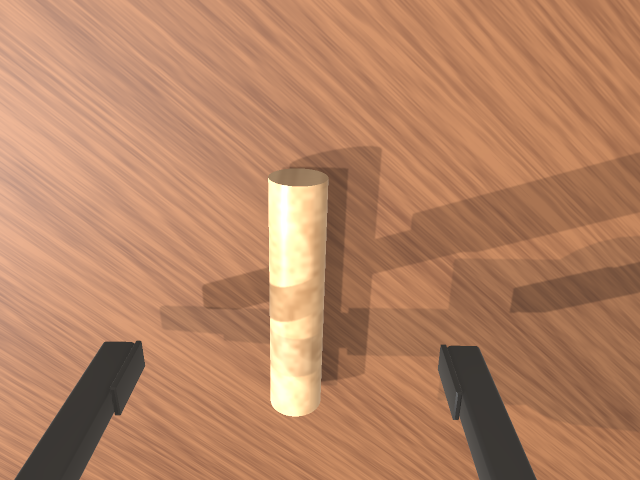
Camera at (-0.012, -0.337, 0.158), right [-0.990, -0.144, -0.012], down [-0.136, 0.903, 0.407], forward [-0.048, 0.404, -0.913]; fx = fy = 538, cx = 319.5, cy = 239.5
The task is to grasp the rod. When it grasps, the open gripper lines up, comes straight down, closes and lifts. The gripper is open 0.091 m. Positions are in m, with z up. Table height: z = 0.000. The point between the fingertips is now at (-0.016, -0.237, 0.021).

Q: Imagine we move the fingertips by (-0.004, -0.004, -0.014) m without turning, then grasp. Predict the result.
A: It's held firmly, and lifts cleanly.
